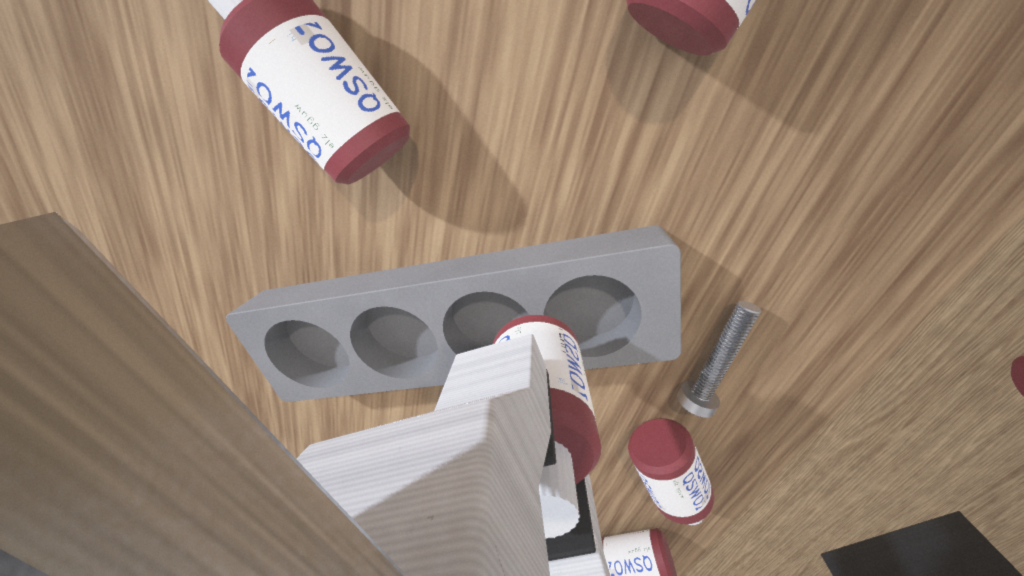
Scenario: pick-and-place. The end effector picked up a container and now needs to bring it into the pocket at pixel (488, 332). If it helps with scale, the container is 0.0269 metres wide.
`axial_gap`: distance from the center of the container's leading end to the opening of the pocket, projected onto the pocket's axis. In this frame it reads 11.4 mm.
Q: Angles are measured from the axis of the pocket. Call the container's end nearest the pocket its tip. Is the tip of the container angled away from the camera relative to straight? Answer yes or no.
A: yes

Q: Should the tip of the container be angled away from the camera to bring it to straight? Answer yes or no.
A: no

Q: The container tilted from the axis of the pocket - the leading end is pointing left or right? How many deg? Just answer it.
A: left, 4°

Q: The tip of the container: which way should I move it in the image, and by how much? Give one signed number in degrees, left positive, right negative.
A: -4°

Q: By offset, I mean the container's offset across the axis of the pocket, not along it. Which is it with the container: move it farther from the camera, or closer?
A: Move it farther from the camera, 6 mm.

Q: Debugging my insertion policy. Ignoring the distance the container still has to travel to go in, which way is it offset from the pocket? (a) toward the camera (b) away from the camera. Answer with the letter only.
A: a

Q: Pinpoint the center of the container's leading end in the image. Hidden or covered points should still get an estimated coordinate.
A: (535, 347)

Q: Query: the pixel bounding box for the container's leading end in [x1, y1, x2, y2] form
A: [499, 317, 571, 375]

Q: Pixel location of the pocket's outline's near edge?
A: (494, 292)

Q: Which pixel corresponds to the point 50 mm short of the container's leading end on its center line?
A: (542, 506)

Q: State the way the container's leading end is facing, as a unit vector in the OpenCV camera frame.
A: [0.00, -0.46, 0.89]

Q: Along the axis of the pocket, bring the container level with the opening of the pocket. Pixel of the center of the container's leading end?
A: (536, 327)
